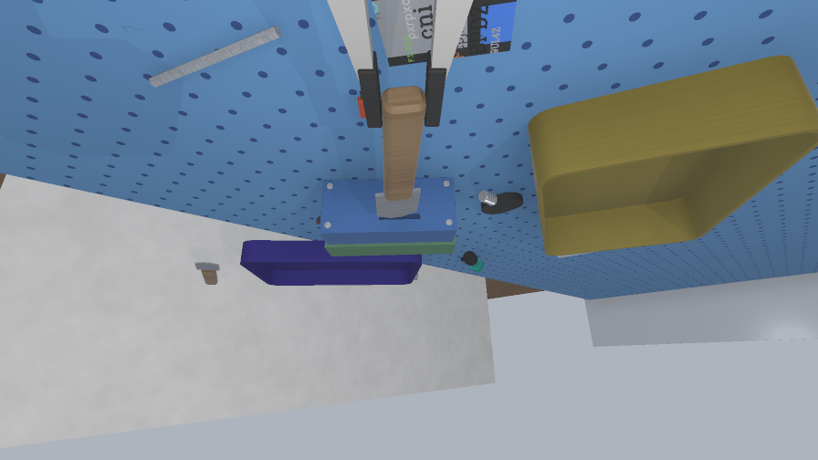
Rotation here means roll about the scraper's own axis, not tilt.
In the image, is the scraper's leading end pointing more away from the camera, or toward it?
Away
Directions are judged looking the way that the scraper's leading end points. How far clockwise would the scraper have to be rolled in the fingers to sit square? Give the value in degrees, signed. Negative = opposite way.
8
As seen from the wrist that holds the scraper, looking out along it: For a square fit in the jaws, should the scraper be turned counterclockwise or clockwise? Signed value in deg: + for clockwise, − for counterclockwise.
8
